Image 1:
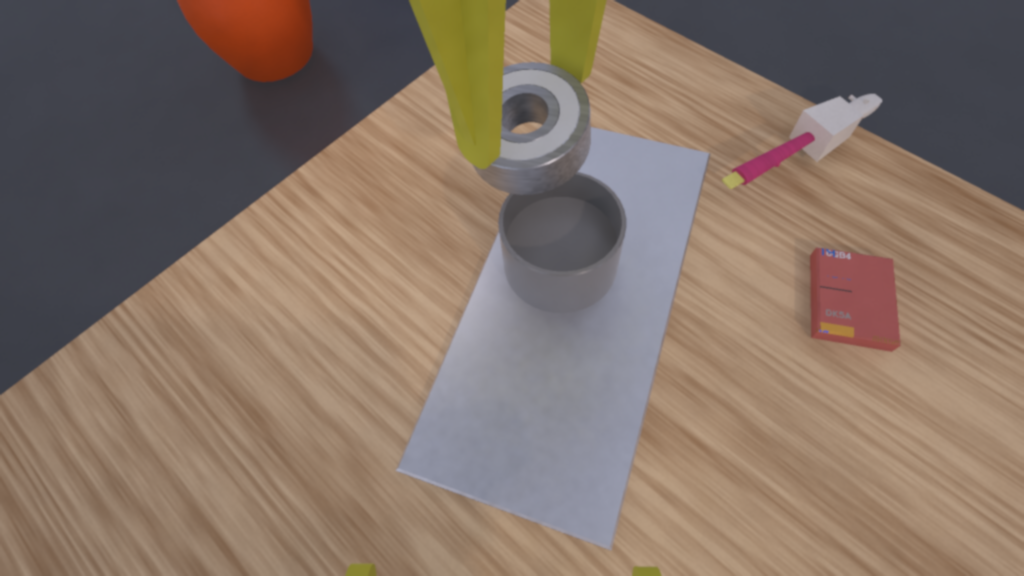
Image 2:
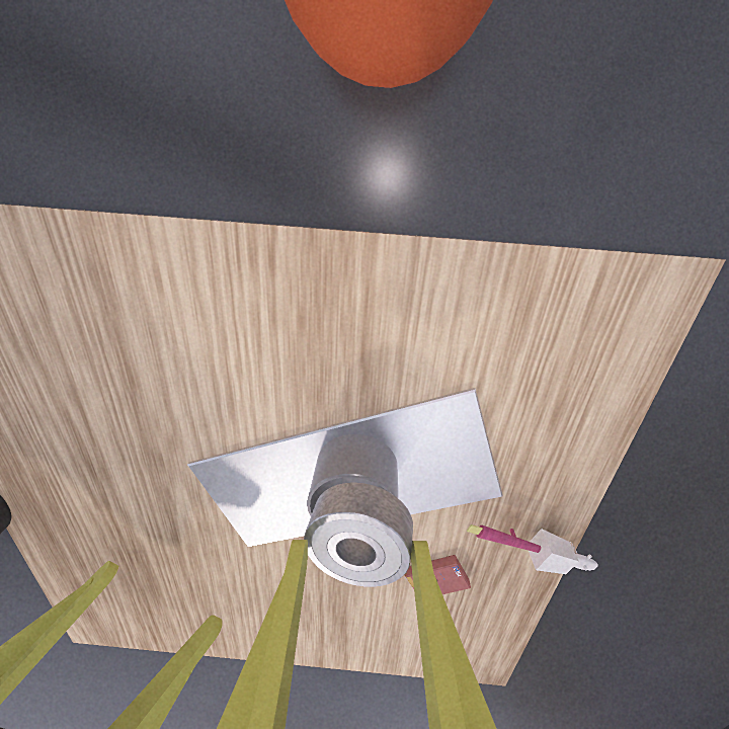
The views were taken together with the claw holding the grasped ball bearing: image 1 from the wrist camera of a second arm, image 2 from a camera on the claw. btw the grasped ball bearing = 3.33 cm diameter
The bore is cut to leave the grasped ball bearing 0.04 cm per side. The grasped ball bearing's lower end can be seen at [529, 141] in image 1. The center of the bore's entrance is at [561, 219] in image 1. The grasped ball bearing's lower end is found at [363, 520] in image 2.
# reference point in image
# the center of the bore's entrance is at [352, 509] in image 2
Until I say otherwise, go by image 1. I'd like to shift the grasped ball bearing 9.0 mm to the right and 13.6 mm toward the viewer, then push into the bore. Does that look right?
Not yet. Swing the grasped ball bearing's tail end 5.0 deg to the right and 5.6 deg away from the viewer, pivoting on its leading end. Then make that move, and slide it straight in.
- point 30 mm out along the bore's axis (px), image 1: [564, 148]
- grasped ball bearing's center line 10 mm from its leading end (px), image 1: [524, 117]
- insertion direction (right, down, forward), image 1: [0.06, 0.46, 0.88]
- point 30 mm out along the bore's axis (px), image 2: [344, 584]
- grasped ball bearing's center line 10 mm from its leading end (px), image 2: [356, 546]
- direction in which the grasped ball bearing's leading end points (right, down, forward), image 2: [0.19, -0.45, 0.88]
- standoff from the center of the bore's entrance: 17.6 mm
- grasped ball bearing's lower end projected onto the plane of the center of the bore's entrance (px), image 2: [365, 480]
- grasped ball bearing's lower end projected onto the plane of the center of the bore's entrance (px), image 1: [530, 182]
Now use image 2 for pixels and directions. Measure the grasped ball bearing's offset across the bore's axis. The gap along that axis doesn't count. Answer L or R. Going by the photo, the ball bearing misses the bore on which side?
R
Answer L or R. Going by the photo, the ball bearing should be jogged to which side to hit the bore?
L
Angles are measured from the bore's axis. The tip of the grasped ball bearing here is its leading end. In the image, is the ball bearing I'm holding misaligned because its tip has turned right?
Yes
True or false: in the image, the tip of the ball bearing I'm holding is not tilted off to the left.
True
